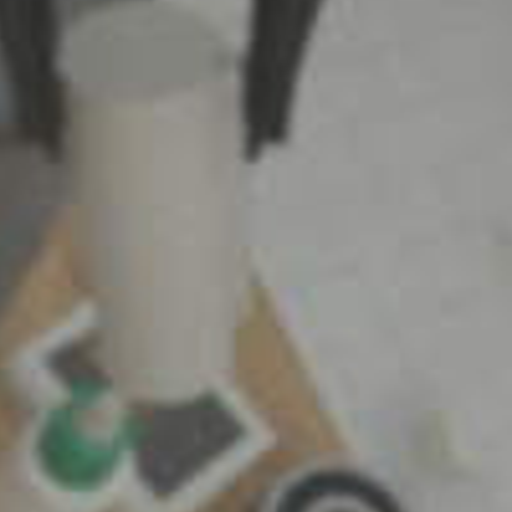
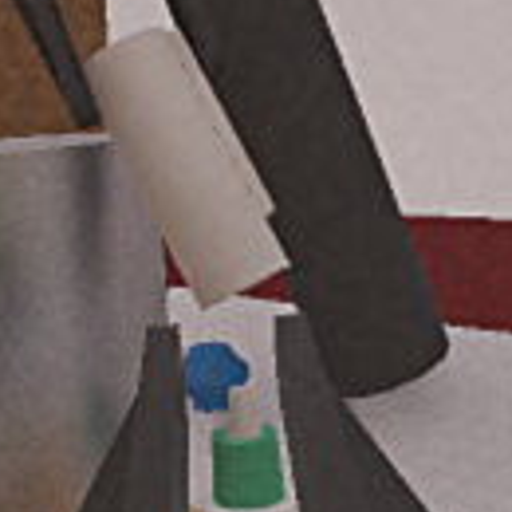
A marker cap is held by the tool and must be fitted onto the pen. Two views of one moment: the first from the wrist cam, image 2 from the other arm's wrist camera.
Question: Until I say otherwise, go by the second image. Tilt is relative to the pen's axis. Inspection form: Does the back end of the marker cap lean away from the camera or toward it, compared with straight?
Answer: The back end leans 12° away from the camera.
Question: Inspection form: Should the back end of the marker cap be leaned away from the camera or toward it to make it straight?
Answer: The back end should be leaned 12° toward the camera.
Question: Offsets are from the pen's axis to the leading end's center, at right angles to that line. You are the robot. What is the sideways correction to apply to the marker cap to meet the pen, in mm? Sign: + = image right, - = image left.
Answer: -2.4 mm
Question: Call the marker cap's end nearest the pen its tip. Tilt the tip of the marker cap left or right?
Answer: Left
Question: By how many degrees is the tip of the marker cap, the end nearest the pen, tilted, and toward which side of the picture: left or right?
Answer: 24° to the right
